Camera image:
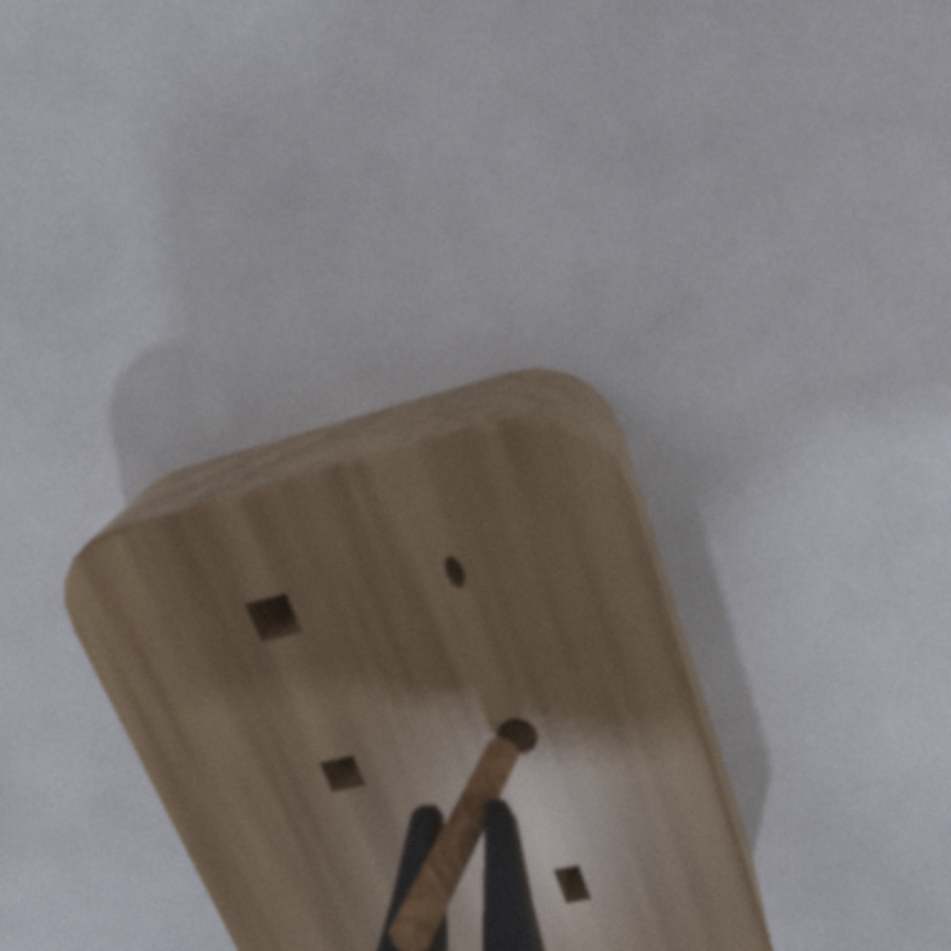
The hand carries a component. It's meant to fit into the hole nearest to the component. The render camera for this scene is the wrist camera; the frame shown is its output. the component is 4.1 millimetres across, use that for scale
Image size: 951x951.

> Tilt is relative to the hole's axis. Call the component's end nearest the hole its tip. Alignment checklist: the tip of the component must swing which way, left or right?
left
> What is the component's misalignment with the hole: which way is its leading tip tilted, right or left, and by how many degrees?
Right, 15 degrees
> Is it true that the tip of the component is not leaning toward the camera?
No
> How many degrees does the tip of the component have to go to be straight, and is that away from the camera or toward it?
5°, away from the camera
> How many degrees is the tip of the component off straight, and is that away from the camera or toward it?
5°, toward the camera
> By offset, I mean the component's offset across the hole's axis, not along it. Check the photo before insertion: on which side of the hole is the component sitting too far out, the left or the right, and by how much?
The left, 1 mm
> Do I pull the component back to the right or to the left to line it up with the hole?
right
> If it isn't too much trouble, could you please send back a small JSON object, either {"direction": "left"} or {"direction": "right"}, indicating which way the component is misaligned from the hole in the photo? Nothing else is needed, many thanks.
{"direction": "left"}
